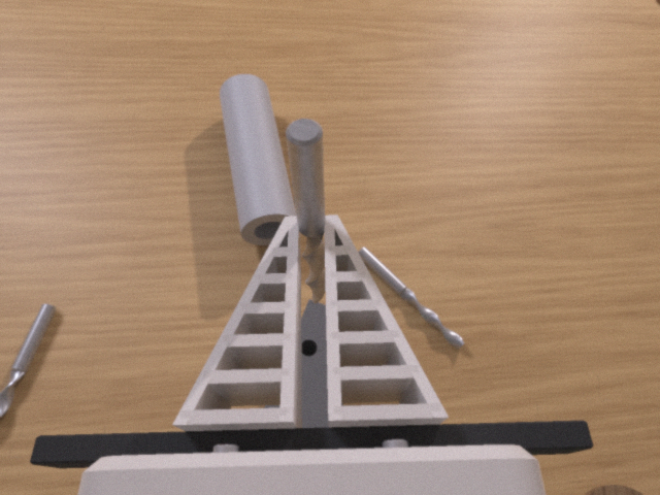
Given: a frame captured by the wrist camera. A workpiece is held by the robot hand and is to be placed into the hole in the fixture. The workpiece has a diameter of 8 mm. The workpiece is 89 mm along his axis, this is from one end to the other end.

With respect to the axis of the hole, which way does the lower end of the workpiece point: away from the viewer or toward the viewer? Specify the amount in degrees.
Away, 1°
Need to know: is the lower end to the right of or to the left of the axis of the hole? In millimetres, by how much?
0 mm
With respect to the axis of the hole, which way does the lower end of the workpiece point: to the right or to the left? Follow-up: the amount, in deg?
Right, 5°
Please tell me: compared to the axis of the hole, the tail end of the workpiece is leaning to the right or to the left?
Left
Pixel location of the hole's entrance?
[308, 347]
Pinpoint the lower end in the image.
[317, 294]
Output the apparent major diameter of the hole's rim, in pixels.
17 px
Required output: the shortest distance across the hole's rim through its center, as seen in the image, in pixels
17 px
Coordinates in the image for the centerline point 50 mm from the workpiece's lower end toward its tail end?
[311, 224]
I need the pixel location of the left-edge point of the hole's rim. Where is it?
[300, 346]
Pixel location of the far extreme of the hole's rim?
[309, 339]
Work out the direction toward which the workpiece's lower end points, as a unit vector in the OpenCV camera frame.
[0.01, 0.49, 0.87]
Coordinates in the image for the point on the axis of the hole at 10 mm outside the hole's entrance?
[309, 341]
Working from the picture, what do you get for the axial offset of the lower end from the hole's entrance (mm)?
65 mm
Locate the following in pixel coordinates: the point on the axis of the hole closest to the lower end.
[315, 296]
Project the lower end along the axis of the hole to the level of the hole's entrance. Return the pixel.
[309, 345]
